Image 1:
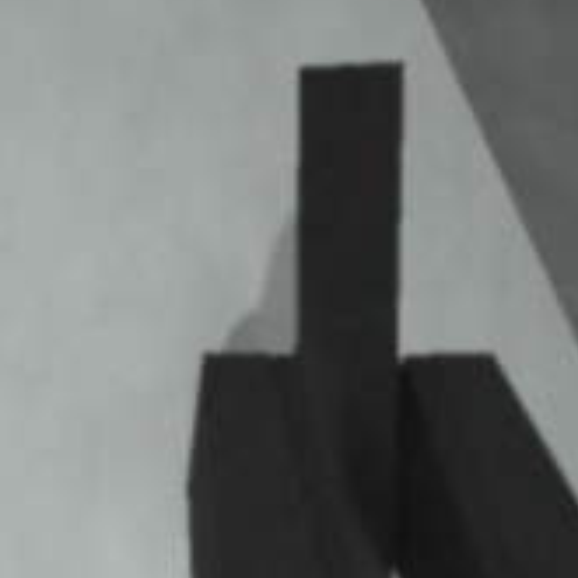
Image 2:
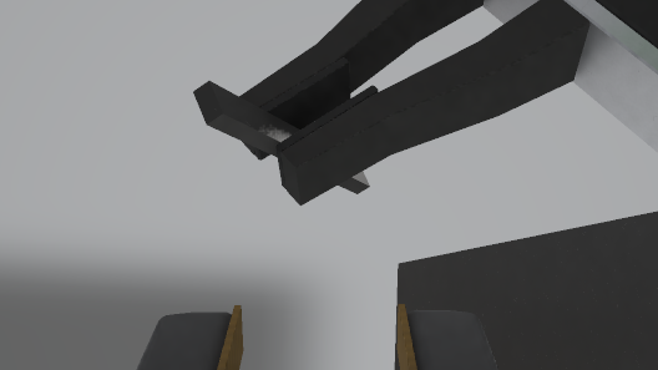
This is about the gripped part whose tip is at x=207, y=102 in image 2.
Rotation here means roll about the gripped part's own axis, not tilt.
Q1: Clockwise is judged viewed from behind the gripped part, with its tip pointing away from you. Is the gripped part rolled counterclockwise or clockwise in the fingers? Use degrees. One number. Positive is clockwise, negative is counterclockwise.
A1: -18
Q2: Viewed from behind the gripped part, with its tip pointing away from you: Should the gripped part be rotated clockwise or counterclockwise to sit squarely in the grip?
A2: Clockwise
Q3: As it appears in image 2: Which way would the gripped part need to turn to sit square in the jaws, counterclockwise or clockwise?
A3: Counterclockwise
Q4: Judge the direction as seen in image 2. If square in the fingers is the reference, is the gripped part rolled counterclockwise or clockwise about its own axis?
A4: Clockwise
